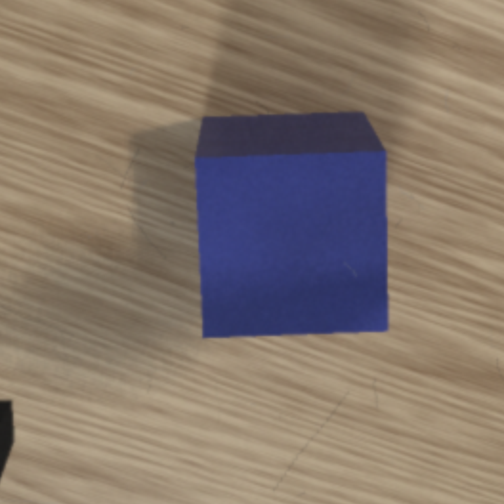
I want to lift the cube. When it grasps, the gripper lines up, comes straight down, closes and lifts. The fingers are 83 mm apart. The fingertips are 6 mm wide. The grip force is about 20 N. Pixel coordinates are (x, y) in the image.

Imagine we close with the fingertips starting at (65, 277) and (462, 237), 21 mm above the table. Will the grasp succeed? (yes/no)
yes
